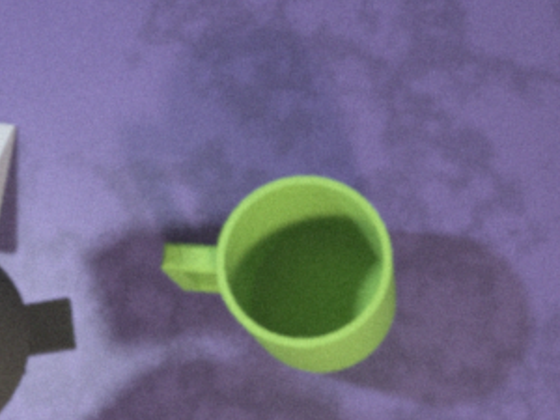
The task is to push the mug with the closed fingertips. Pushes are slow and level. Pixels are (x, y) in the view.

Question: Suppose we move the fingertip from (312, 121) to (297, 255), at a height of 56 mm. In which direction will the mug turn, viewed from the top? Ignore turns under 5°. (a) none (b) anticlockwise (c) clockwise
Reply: a

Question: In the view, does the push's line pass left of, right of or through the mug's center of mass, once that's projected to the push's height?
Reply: Through it

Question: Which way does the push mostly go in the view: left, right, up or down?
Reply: down
